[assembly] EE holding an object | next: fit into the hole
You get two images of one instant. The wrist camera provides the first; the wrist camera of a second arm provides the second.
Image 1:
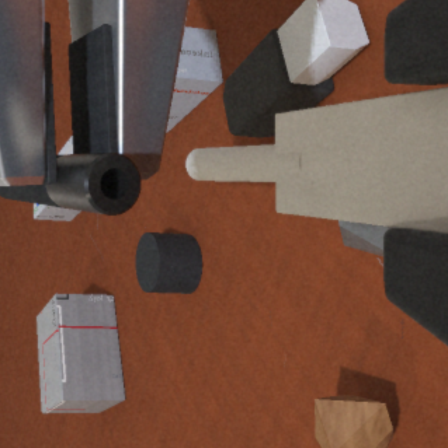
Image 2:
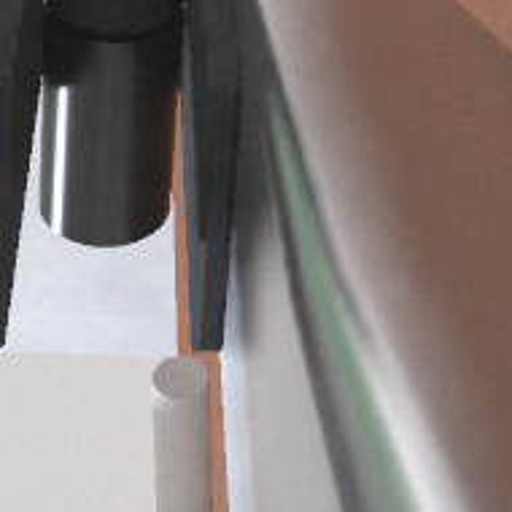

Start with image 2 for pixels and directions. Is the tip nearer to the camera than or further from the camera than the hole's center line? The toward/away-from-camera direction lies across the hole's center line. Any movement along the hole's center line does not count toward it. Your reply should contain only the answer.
Nearer
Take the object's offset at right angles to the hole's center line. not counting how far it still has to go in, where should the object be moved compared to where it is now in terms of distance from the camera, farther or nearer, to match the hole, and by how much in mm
farther, 2 mm
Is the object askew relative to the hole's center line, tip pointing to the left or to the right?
Left
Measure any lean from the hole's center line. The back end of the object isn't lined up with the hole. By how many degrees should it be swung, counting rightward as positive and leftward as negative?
-5°
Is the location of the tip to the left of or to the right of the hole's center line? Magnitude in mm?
5 mm right
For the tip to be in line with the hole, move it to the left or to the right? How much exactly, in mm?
5 mm left
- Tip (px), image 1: x=198, y=164
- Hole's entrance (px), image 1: x=114, y=183
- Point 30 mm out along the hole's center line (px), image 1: x=283, y=193
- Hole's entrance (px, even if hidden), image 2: x=104, y=207
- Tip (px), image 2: x=180, y=376
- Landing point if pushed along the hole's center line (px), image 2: x=190, y=234
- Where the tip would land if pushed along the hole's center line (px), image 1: x=150, y=164
